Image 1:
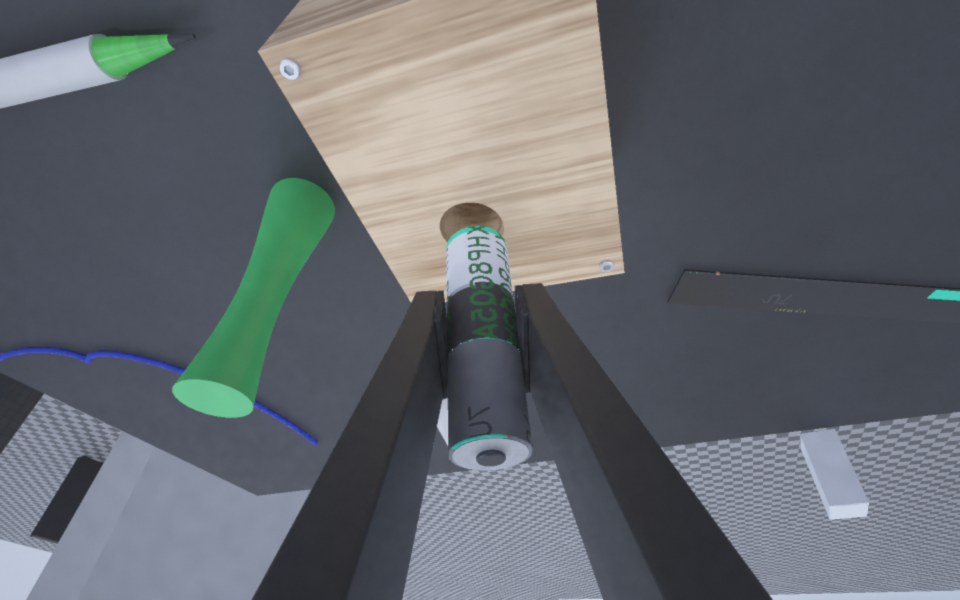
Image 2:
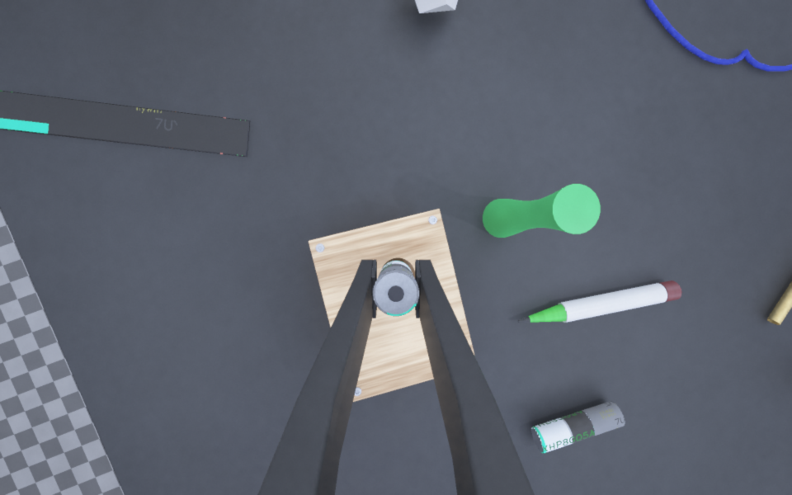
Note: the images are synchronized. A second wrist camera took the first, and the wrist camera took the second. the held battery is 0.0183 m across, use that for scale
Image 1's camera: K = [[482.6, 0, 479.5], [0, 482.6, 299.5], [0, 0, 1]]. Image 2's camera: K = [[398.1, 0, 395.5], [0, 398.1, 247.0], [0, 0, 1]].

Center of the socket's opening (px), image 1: (471, 228)
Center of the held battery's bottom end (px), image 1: (476, 248)
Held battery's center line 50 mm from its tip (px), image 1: (486, 393)
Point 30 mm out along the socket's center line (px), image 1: (465, 299)
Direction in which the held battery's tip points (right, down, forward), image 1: [-0.05, -0.75, 0.65]
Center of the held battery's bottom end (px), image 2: (396, 277)
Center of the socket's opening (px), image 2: (397, 275)
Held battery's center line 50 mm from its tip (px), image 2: (396, 288)
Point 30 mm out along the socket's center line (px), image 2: (404, 281)
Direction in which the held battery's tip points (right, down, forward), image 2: [0.00, -0.03, 1.00]
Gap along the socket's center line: 9.4 mm
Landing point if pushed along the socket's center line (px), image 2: (394, 275)
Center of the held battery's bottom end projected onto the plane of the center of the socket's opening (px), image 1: (478, 228)
